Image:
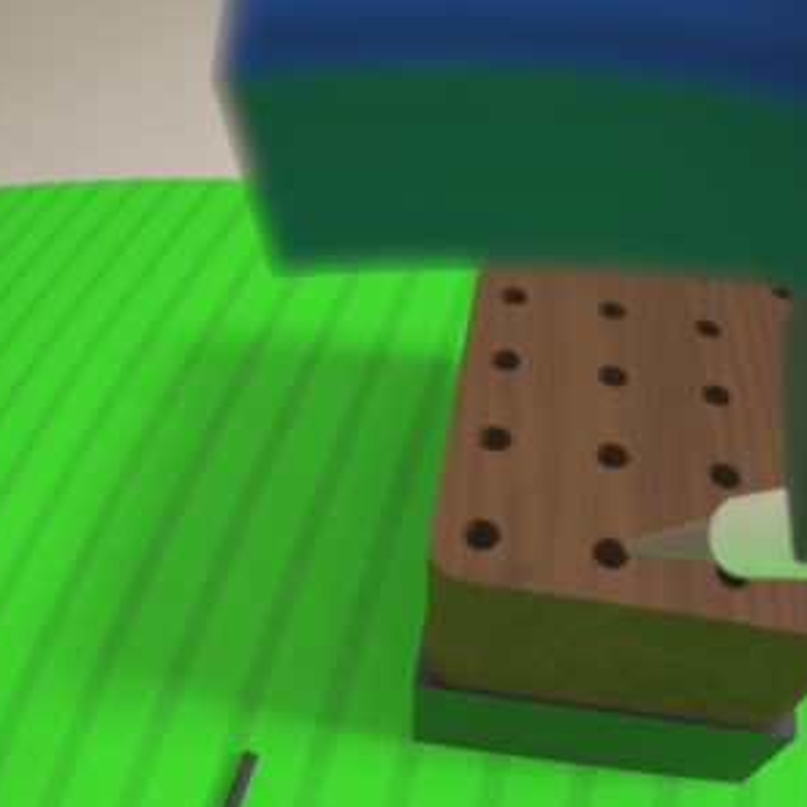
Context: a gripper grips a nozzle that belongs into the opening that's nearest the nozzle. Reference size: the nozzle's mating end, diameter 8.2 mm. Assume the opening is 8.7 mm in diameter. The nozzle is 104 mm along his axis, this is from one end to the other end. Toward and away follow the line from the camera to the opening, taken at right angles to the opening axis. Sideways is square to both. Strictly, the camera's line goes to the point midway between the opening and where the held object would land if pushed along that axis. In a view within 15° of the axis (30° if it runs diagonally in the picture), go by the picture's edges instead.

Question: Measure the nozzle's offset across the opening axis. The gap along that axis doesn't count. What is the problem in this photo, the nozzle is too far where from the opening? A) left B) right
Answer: B

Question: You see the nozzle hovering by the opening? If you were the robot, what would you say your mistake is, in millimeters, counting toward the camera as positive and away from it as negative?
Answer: +5.6 mm

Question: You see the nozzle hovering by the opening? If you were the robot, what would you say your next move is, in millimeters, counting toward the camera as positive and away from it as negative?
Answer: -5.6 mm

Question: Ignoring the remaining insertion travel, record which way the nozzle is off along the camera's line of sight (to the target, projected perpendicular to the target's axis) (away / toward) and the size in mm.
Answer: Toward, 5.6 mm

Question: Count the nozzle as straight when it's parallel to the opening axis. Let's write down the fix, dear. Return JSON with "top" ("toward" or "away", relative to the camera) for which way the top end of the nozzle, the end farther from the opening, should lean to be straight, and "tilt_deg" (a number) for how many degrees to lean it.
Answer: {"top": "away", "tilt_deg": 28}

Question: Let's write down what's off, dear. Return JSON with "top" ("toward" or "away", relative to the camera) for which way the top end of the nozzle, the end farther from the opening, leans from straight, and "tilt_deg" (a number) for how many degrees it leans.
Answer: {"top": "toward", "tilt_deg": 28}

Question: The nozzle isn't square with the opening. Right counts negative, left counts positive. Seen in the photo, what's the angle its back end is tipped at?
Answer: -17°

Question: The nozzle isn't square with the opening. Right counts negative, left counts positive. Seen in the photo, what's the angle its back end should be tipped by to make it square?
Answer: 17°
